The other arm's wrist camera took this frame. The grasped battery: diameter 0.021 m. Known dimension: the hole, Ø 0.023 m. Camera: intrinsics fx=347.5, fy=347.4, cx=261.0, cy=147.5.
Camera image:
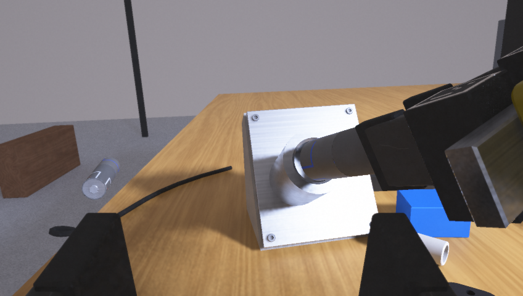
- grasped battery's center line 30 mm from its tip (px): (357, 151)
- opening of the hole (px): (316, 160)

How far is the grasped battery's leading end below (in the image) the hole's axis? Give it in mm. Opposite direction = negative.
1.9

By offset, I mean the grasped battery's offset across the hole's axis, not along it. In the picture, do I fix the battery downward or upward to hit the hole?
Fix it upward in the picture.
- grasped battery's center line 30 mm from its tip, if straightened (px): (336, 142)

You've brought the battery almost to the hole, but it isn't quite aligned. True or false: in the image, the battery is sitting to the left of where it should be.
True

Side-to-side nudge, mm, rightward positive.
1.8 mm
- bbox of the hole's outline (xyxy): [294, 139, 336, 181]

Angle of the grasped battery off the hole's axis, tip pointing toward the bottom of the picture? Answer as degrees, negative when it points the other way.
-6

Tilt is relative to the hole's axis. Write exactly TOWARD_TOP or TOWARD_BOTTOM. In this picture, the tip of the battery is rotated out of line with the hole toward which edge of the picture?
TOWARD_TOP
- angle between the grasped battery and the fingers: 0°
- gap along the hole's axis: 7.8 mm

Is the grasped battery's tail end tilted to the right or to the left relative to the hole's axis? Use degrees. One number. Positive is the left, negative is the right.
-19
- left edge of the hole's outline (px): (294, 159)
